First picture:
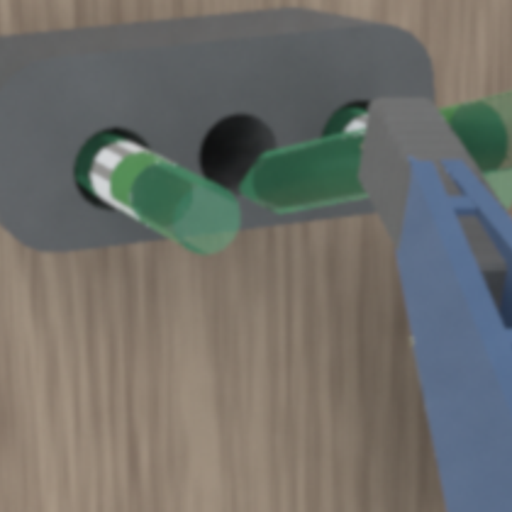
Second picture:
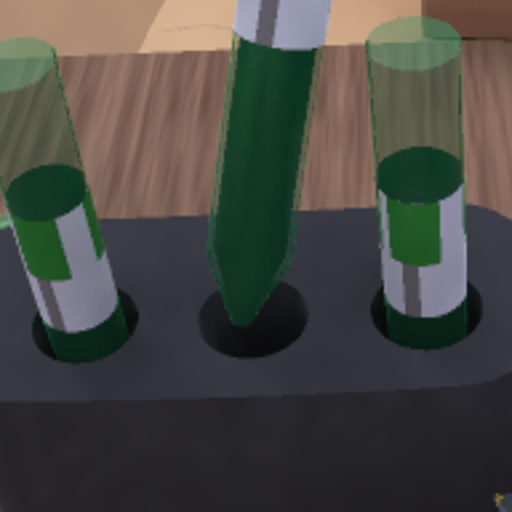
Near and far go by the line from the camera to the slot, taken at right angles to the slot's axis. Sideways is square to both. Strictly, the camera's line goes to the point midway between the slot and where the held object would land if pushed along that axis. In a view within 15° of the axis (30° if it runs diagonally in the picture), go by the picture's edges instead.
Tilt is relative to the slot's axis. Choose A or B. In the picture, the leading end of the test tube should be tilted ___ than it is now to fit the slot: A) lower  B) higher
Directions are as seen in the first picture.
B
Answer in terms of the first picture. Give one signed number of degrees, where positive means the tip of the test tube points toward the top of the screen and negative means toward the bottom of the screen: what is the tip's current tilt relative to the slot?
-20.8
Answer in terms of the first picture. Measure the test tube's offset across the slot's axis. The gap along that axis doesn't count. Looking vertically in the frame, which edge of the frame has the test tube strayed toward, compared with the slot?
The bottom edge
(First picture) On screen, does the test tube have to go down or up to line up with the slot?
Up
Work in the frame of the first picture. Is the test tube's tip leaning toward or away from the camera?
It's leaning toward the camera.
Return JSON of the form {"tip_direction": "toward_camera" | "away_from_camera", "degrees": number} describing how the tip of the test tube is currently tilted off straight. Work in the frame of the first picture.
{"tip_direction": "toward_camera", "degrees": 3.2}
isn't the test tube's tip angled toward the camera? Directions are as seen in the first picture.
yes
